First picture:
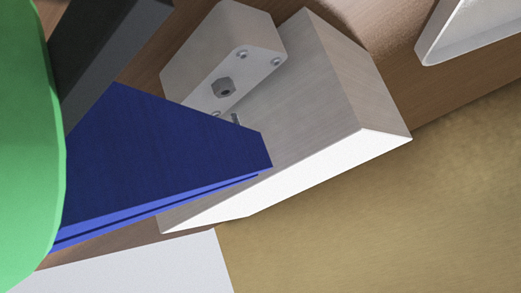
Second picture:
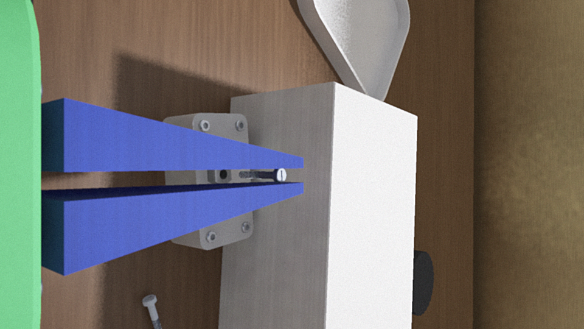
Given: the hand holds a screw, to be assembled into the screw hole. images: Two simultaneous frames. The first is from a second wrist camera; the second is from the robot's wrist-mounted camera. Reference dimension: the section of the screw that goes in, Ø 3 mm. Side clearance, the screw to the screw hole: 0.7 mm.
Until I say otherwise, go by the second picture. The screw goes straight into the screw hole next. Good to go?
Yes. It's lined up and straight, so guide it straight in.
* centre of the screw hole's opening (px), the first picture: x=225, y=92
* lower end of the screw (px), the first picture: x=233, y=113
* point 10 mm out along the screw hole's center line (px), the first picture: x=232, y=111
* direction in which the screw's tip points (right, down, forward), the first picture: [-0.34, -0.90, 0.28]
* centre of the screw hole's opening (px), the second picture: x=223, y=174
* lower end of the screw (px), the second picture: x=241, y=174
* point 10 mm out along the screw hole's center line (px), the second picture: x=239, y=174
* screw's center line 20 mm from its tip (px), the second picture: x=277, y=175
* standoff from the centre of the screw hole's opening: 11 mm
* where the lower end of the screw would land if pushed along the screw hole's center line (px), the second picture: x=223, y=174
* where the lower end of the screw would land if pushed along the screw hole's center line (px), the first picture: x=225, y=92
